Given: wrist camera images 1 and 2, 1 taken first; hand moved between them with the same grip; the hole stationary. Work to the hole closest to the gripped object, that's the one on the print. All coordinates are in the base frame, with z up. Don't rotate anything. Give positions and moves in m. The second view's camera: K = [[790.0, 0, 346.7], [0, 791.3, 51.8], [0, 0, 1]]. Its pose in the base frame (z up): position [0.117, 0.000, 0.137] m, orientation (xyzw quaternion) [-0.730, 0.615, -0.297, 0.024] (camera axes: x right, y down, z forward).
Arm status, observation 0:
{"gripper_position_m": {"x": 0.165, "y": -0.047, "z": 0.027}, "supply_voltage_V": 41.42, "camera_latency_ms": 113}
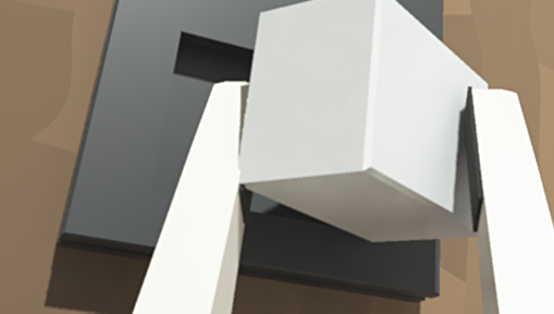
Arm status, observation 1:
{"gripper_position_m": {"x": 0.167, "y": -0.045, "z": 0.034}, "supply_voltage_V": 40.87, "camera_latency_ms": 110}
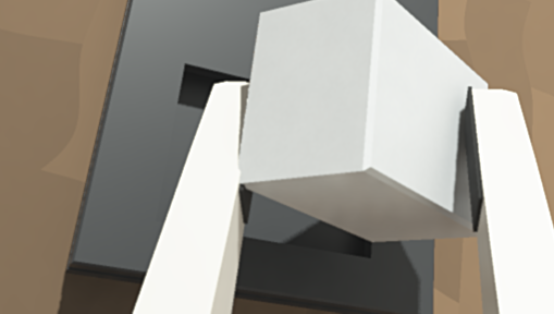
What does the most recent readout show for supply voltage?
40.87 V
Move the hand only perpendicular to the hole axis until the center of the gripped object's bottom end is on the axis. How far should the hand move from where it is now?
{"x": 0.001, "y": 0.000, "z": 0.000}
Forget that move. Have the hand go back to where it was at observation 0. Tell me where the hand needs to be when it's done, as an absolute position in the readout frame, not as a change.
{"x": 0.165, "y": -0.047, "z": 0.027}
